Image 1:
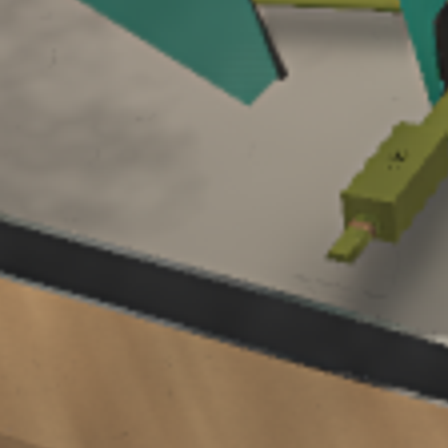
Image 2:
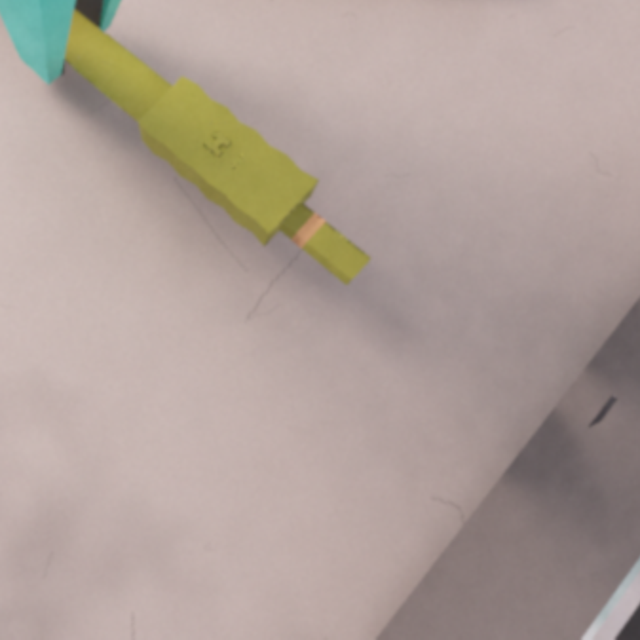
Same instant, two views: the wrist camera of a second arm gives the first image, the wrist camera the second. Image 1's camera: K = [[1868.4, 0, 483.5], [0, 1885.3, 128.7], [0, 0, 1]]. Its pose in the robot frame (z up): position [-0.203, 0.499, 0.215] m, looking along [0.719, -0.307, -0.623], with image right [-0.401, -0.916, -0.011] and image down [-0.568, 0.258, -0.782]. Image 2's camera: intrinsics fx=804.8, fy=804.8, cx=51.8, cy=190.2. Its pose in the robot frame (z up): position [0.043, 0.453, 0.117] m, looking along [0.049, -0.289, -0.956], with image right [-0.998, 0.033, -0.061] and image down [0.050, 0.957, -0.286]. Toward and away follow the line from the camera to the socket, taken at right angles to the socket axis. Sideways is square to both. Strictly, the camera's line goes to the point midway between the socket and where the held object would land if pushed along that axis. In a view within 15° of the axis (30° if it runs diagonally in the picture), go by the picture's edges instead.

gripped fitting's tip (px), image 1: x=338, y=257
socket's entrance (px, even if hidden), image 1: x=282, y=401
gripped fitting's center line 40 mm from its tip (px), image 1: x=440, y=126
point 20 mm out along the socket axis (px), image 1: x=340, y=311
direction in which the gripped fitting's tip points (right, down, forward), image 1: [-0.39, 0.52, -0.76]
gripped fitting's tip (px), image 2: x=360, y=271
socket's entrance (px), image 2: x=604, y=411
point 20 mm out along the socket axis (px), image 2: x=462, y=297
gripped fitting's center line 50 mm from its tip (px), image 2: x=81, y=43
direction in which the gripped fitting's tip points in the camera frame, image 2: [0.70, 0.64, -0.31]
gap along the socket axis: 31.3 mm
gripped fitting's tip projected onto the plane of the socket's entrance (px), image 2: x=574, y=447
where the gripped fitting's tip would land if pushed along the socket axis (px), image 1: x=247, y=393
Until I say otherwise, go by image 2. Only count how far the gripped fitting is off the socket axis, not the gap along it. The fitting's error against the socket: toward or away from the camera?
Toward
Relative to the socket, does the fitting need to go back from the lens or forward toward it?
Back from the lens, 1.7 mm.
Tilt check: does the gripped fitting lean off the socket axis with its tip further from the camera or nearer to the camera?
nearer
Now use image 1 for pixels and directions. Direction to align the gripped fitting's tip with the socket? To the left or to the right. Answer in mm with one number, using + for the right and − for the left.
4.9
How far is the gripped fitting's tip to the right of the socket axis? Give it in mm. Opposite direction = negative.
-4.9
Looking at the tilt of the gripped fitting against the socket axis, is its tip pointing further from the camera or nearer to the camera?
nearer
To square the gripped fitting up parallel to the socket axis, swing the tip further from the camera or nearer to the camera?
further
